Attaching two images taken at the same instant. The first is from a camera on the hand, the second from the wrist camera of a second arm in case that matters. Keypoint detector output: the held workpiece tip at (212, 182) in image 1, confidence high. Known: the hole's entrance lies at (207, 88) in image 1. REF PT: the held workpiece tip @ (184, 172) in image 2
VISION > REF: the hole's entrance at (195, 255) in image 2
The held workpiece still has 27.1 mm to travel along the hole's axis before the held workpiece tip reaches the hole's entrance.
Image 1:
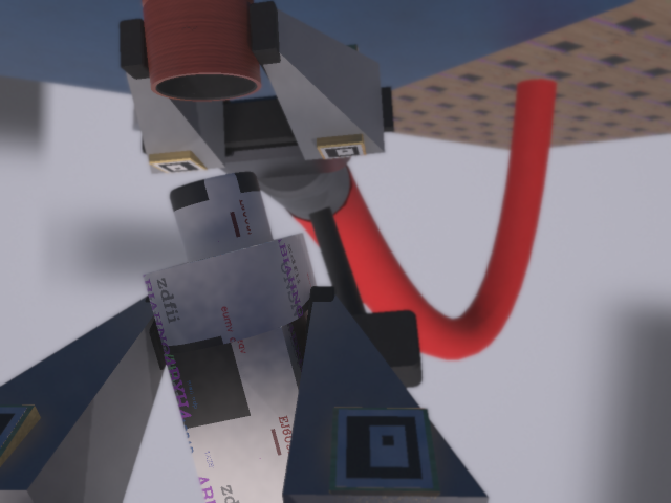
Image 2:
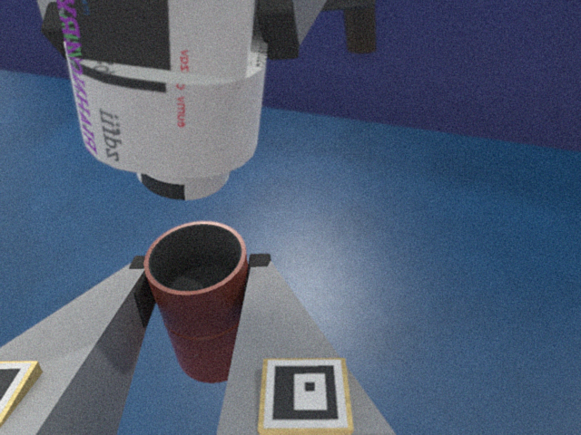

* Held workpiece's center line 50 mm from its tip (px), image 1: (259, 354)
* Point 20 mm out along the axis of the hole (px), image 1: (214, 159)
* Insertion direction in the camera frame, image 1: [-0.08, -0.99, -0.07]
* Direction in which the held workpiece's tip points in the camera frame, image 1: [-0.25, -0.97, -0.06]
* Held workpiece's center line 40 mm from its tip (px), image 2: (181, 21)
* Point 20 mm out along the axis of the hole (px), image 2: (183, 204)
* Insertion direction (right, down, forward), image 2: [0.03, 0.75, 0.66]
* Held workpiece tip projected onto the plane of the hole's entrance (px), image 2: (200, 242)
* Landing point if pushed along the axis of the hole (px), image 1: (203, 83)
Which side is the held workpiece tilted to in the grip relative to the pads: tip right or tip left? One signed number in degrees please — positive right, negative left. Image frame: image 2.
-14
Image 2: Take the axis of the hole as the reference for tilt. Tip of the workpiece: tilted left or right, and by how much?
Left by 9°
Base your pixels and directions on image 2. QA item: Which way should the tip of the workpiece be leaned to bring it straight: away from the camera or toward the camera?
The tip should be leaned 4° toward the camera.
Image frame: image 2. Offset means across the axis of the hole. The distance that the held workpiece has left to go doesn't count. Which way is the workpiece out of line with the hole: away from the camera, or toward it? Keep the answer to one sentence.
It is out of line away from the camera.
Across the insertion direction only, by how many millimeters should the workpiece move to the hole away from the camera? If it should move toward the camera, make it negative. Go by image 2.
-4.8 mm
